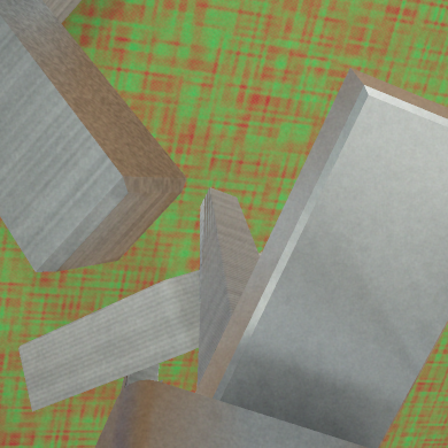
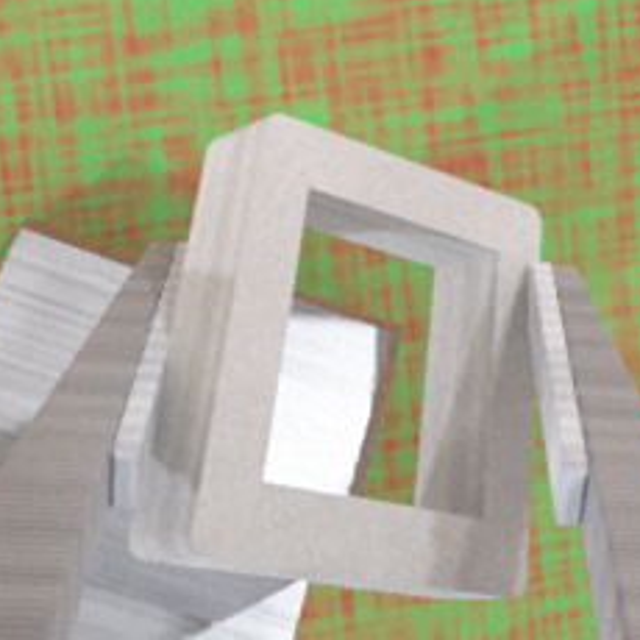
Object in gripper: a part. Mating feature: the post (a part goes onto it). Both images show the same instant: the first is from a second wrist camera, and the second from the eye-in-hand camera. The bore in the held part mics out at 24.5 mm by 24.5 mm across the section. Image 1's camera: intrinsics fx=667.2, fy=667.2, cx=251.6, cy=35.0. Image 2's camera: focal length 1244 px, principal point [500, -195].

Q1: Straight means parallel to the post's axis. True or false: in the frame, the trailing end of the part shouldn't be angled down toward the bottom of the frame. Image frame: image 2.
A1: True

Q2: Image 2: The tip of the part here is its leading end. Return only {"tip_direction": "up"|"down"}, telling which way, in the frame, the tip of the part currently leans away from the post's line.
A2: {"tip_direction": "up"}

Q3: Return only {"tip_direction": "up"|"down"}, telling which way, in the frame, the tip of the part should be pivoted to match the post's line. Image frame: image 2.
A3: {"tip_direction": "down"}

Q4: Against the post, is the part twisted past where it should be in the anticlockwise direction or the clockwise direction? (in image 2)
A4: anticlockwise

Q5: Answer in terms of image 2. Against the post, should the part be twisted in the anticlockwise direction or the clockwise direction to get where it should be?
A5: clockwise

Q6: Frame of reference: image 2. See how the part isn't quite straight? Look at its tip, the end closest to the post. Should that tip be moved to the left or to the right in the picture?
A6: Right

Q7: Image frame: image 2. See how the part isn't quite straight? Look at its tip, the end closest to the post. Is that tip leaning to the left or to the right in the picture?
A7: Left

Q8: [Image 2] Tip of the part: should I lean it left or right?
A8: Right.

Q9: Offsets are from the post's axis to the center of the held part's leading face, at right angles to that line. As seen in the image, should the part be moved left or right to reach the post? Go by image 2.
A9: Left
